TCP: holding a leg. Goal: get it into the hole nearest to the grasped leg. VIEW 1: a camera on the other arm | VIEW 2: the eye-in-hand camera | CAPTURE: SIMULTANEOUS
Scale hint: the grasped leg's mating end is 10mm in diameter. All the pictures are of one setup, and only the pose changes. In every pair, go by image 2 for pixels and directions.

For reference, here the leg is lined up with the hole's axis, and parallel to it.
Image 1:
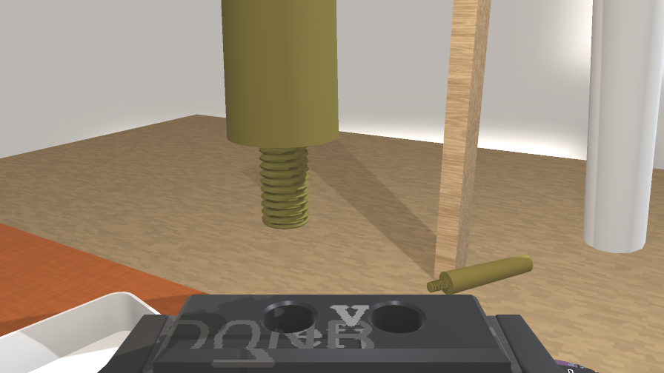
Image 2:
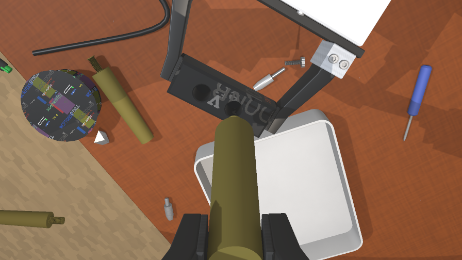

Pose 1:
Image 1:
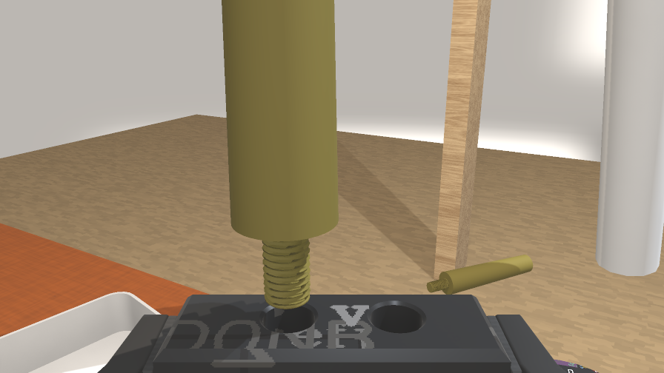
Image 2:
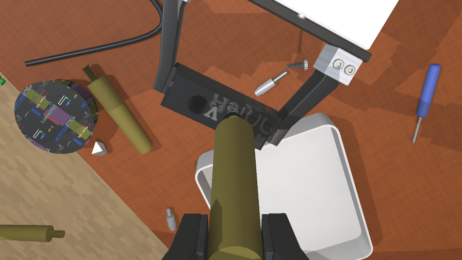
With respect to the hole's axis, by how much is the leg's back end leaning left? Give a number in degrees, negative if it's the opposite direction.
0.0
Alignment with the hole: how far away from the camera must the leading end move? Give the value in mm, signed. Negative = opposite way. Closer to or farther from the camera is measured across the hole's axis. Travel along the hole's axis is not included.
1.4
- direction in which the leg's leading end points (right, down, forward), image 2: [0.01, -0.40, 0.91]
